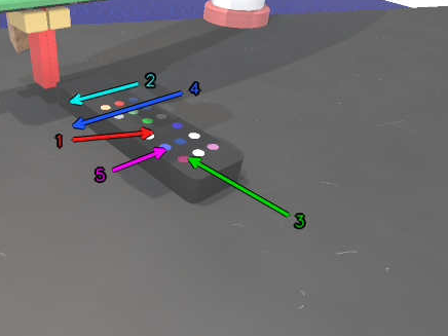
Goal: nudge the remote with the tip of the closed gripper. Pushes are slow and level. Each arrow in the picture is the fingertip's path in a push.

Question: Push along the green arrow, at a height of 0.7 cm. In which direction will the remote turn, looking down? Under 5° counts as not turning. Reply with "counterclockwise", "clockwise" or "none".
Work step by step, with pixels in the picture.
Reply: The push goes from (287, 214) to (190, 159).
In the picture, it goes mostly left.
The center of mass is at (136, 125).
The push's line passes through the center of mass.
Pushing left, through the center of mass, slides it with almost no turn.
Answer: none
